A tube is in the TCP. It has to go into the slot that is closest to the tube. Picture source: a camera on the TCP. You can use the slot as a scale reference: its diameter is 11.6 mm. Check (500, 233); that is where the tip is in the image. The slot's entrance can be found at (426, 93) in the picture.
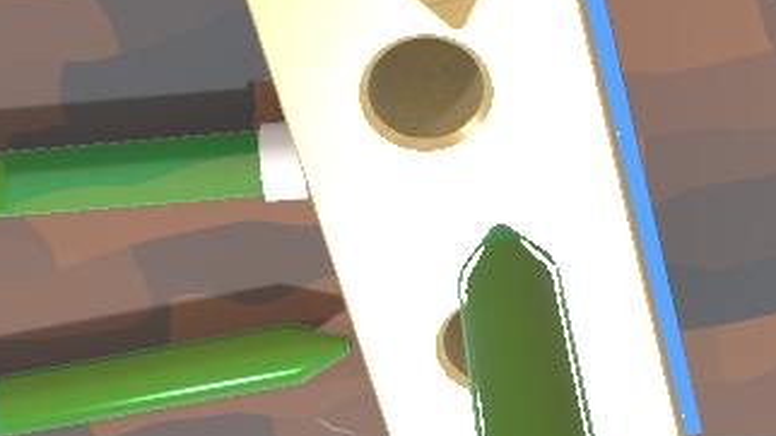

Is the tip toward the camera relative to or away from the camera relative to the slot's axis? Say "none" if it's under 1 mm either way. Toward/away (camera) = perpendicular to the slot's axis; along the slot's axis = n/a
away
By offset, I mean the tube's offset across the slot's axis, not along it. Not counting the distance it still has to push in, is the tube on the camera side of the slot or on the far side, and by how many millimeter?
On the far side, 5.1 mm.
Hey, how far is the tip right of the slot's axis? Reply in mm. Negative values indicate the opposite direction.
+6.3
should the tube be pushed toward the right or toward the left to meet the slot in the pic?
toward the left
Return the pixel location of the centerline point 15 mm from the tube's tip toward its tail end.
(516, 327)
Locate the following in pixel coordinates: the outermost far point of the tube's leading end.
(501, 244)
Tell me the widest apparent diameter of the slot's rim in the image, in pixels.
116 px
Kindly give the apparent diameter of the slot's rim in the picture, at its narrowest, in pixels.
101 px
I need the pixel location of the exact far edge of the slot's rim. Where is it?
(429, 143)
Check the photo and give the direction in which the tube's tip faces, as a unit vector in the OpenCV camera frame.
[-0.04, -0.47, 0.88]
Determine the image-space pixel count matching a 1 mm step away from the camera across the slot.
8.8
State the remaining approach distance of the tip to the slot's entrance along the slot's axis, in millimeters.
18.2 mm
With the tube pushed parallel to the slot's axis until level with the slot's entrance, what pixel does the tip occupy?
(492, 133)
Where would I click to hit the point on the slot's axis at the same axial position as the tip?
(428, 191)
